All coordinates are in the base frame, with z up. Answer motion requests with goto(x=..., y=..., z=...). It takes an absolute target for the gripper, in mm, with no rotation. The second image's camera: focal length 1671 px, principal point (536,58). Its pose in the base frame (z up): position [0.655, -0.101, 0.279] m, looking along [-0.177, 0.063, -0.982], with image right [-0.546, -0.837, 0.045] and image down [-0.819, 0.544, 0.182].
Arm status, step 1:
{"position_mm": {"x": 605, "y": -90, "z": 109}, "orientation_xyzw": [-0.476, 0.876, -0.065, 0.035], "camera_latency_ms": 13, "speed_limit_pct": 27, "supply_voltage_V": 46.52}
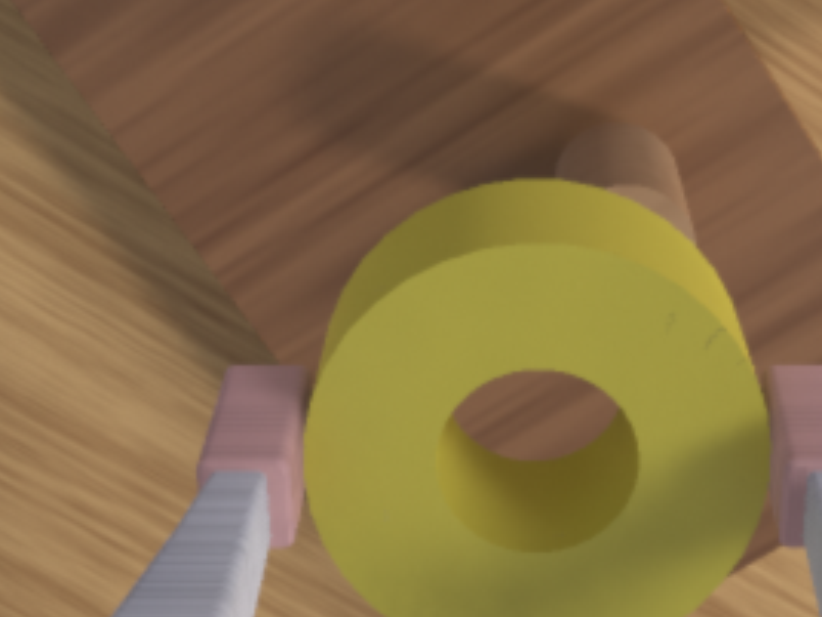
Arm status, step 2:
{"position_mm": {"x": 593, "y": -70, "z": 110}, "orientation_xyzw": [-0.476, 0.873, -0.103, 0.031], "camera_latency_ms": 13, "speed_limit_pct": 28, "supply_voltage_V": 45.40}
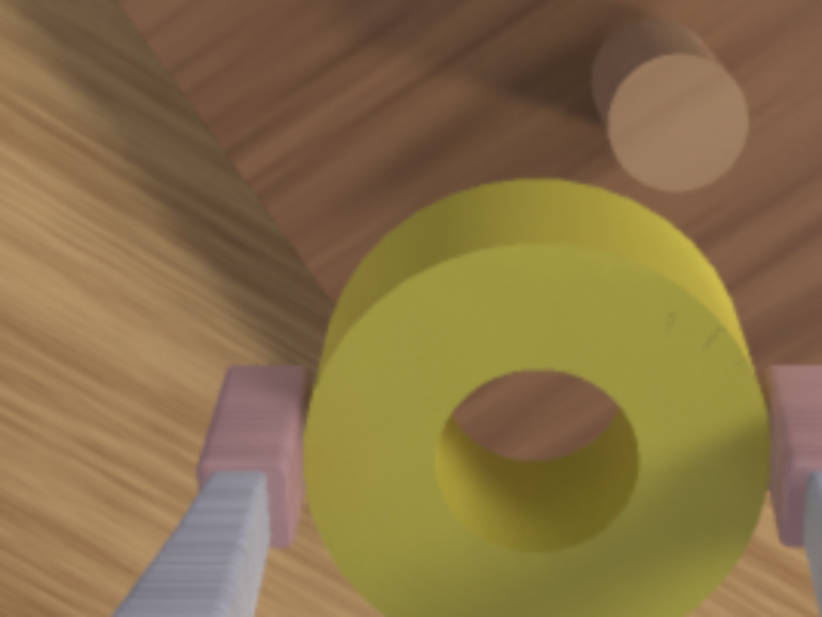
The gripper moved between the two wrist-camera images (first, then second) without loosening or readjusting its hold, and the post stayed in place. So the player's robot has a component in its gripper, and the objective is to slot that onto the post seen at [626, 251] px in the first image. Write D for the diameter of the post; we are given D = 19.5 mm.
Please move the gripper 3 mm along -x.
goto(x=590, y=-70, z=110)

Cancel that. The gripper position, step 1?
{"x": 605, "y": -90, "z": 109}
